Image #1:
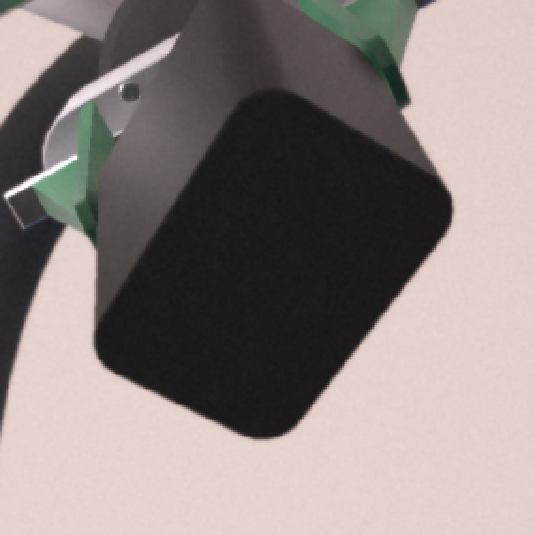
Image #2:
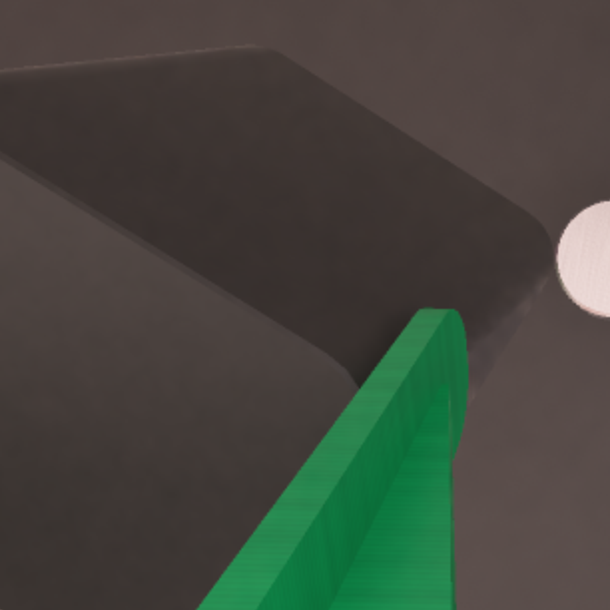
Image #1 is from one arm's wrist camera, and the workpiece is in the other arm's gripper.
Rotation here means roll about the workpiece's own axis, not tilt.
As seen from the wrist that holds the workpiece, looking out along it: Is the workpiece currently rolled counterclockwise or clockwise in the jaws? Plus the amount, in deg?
clockwise, 31°
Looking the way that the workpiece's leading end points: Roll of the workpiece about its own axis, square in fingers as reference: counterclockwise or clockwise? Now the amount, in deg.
clockwise, 31°
